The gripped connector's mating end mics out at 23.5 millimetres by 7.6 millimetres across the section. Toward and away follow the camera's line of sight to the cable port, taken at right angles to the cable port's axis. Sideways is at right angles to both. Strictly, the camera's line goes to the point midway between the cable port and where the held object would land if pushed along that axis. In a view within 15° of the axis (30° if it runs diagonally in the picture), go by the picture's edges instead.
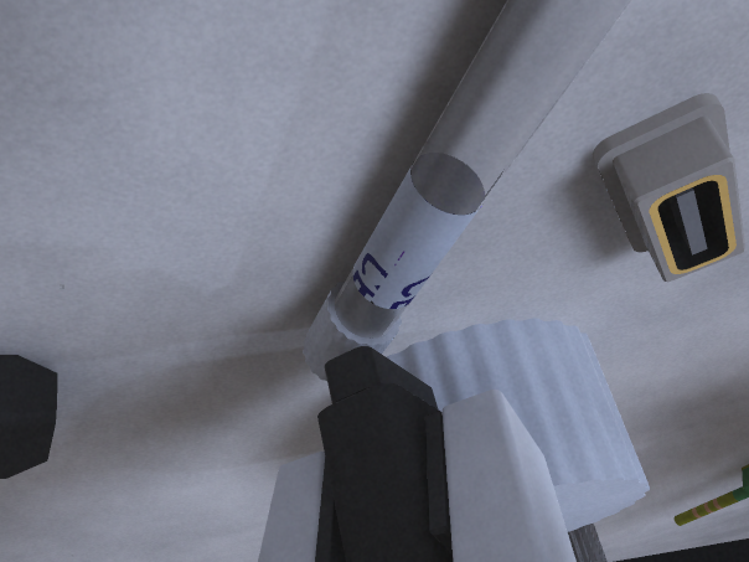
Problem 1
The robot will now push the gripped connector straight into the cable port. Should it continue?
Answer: Not yet. Tilt the gripped connector's tail end 2° left, pivoting on its leading end. Move the gripped connector 49 mm right. Then guide it straight in.
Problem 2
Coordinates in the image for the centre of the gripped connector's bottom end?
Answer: (381, 377)
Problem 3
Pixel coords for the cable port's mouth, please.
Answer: (695, 229)
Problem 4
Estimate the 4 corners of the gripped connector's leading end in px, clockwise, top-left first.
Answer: (318, 364), (365, 342), (435, 388), (394, 406)
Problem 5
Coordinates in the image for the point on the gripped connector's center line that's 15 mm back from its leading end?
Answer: (406, 474)
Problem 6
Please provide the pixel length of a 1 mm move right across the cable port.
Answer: 7.6
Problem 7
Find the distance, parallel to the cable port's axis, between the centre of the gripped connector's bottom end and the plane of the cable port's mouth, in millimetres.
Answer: 6 mm
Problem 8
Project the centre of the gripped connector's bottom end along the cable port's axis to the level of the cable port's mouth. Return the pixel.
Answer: (373, 340)
